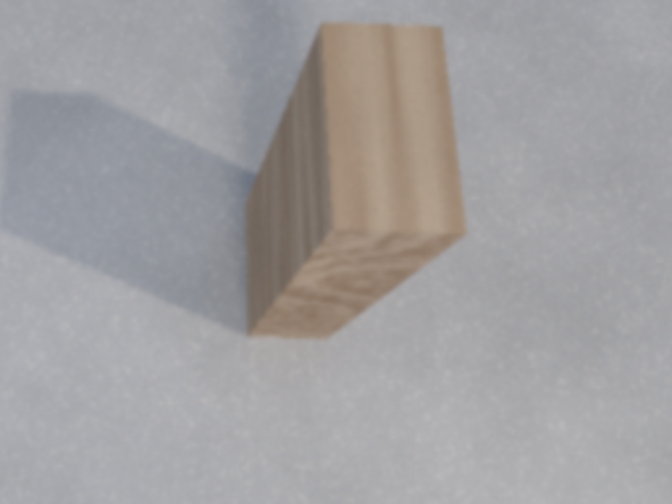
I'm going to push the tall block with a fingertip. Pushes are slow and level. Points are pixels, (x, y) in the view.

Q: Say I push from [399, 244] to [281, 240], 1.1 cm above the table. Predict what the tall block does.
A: It slides, and turns counterclockwise by about 50° (seen from above).
